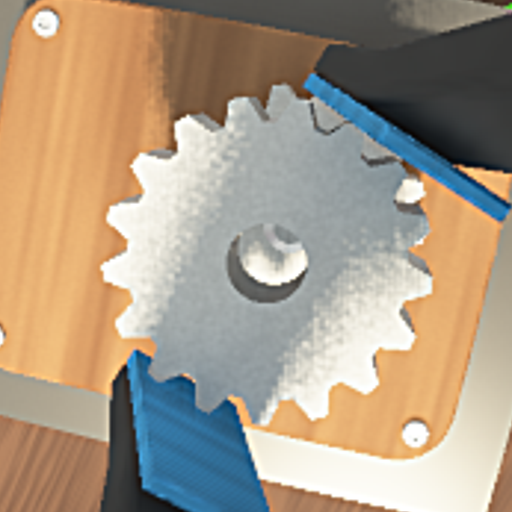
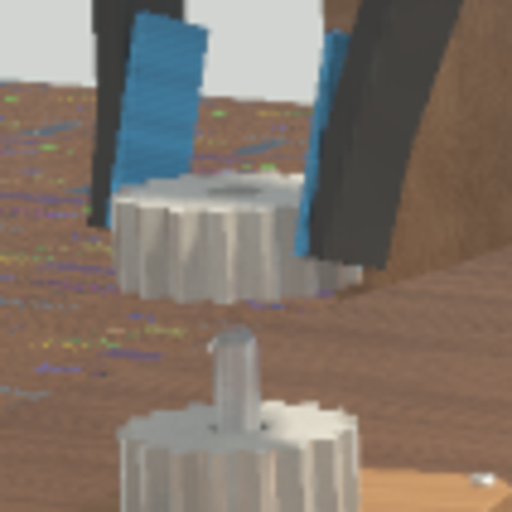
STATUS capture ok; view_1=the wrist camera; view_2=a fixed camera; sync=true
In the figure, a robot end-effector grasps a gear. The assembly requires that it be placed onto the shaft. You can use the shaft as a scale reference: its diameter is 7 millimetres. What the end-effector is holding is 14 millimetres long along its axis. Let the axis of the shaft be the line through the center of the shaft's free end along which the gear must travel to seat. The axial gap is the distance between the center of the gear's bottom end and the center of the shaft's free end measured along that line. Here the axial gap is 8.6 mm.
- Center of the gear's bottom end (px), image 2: (239, 280)
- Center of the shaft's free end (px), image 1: (290, 227)
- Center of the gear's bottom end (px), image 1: (274, 247)
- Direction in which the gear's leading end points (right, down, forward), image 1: [0.25, -0.15, 0.96]
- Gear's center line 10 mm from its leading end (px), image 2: (235, 215)
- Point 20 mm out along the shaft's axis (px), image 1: (281, 247)
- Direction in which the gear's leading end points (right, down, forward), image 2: [-0.01, 0.96, 0.27]
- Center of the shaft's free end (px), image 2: (233, 332)
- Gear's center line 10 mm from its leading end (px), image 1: (268, 259)
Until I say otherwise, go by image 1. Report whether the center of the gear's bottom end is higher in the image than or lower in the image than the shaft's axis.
Lower
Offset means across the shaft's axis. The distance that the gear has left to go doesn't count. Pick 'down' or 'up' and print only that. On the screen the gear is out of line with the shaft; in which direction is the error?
down
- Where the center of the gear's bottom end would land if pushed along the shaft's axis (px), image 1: (278, 239)
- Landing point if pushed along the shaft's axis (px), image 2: (241, 334)
